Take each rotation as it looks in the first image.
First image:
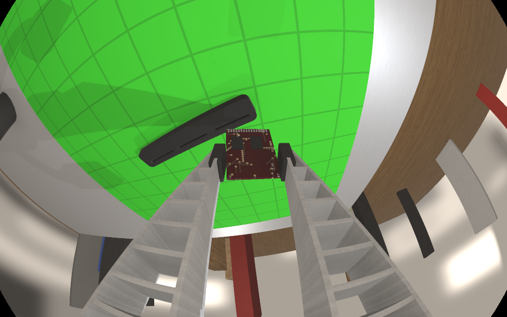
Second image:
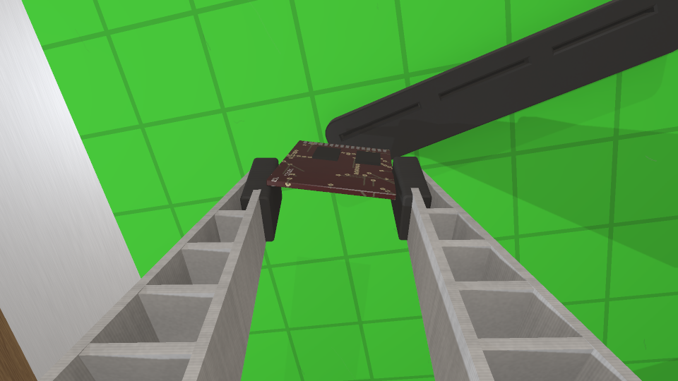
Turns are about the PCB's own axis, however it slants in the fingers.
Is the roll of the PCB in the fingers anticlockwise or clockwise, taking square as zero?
clockwise
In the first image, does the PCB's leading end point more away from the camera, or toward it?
away
